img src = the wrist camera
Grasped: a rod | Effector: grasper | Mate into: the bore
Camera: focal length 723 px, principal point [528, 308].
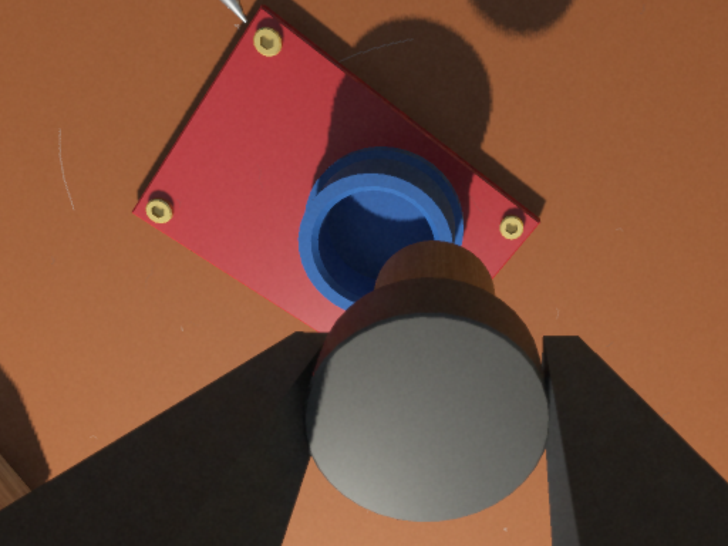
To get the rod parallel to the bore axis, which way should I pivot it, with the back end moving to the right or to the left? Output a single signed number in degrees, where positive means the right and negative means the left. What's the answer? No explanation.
-2
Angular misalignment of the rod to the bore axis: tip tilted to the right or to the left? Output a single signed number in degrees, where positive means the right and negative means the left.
-2
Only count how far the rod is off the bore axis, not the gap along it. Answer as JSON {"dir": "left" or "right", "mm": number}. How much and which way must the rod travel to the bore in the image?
{"dir": "left", "mm": 15.1}
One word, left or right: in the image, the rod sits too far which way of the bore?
right
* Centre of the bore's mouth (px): [376, 248]
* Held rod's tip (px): [435, 297]
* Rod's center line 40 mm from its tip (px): [430, 397]
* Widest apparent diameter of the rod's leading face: 121 px
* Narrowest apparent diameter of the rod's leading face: 109 px
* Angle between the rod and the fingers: 4°
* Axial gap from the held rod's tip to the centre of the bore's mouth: 22.5 mm
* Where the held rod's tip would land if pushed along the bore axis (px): [441, 259]
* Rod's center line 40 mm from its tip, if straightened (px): [419, 397]
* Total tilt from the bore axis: 2°
